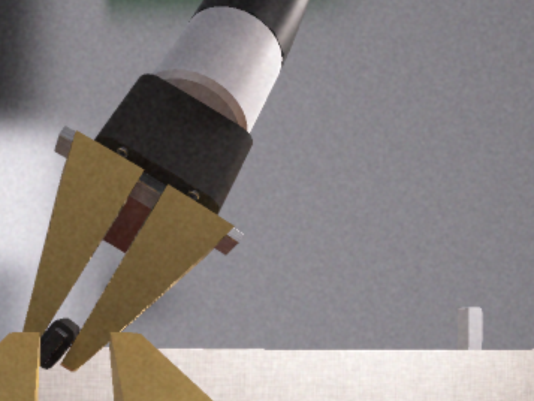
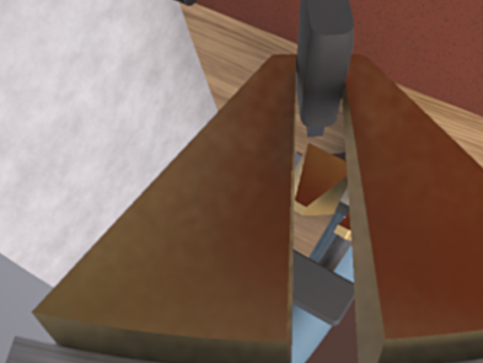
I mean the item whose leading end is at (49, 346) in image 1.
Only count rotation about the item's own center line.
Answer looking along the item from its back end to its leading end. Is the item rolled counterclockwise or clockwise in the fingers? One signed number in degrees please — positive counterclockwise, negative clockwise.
7.1
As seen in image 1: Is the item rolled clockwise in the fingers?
Yes
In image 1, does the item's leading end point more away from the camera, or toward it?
Toward
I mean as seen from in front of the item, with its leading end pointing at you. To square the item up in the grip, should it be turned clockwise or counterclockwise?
Counterclockwise
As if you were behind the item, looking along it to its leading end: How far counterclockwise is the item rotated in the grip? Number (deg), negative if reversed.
7.1
